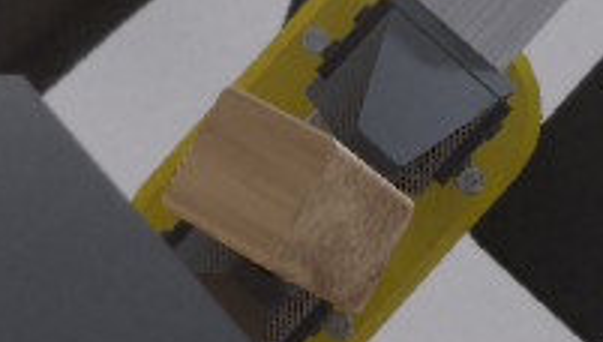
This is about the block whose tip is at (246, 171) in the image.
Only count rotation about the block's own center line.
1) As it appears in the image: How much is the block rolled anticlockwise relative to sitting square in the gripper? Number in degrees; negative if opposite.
+15

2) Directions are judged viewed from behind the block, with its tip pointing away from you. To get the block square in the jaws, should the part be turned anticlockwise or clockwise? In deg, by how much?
15° anticlockwise
